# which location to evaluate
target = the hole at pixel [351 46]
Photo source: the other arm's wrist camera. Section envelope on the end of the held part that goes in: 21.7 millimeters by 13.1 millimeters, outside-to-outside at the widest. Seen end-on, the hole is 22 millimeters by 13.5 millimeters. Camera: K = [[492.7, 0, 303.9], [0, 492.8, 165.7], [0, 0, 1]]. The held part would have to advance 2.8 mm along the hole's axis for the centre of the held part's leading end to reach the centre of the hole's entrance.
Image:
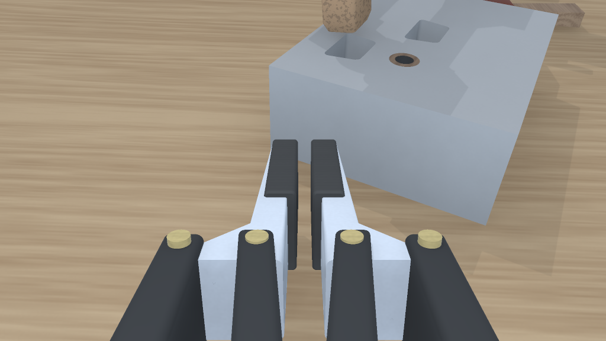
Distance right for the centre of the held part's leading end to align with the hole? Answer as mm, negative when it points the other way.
2
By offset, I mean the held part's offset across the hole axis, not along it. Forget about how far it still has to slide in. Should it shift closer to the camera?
Yes
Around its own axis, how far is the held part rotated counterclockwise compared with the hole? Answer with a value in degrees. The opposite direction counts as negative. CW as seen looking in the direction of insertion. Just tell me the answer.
0
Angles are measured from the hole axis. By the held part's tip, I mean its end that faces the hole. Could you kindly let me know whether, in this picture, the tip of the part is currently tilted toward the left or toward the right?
The tip is tilted toward the right.
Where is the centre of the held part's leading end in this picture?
[348, 23]
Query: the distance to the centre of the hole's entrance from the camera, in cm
19.2 cm
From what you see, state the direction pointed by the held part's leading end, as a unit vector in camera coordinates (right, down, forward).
[0.08, 0.77, 0.63]
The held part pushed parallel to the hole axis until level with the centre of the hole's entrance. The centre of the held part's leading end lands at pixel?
[348, 30]
